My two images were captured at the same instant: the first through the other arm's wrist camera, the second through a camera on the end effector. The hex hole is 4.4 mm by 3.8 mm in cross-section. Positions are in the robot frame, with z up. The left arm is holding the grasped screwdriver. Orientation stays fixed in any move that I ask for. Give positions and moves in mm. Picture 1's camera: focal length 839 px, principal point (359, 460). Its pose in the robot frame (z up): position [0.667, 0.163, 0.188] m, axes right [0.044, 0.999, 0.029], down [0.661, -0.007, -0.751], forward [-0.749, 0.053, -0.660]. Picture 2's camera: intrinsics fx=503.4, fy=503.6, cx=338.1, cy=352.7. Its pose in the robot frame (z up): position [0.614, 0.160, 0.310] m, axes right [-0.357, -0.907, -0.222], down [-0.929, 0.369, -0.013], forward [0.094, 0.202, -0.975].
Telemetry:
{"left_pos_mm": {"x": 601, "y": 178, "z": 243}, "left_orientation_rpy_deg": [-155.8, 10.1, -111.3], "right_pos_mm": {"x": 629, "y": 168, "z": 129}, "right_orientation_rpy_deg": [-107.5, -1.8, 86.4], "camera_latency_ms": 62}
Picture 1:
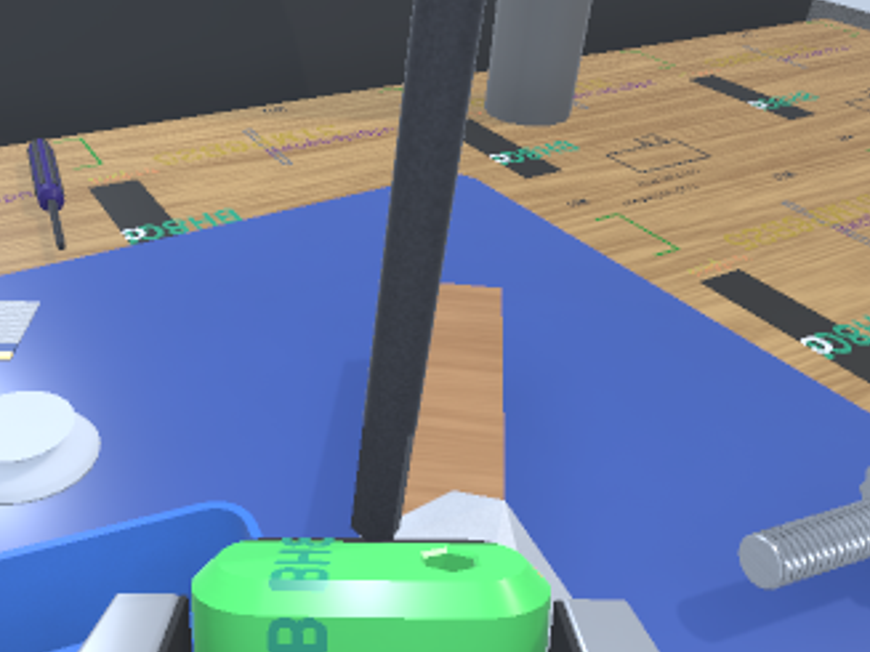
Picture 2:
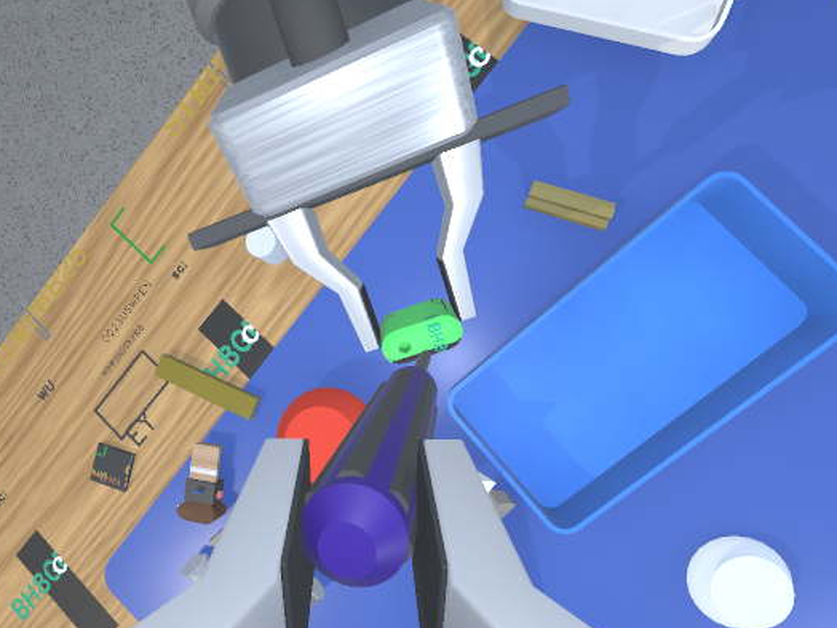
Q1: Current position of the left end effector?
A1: {"x": 601, "y": 178, "z": 243}
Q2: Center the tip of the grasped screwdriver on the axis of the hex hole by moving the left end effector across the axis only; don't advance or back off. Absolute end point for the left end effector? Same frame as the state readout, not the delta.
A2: {"x": 605, "y": 183, "z": 245}
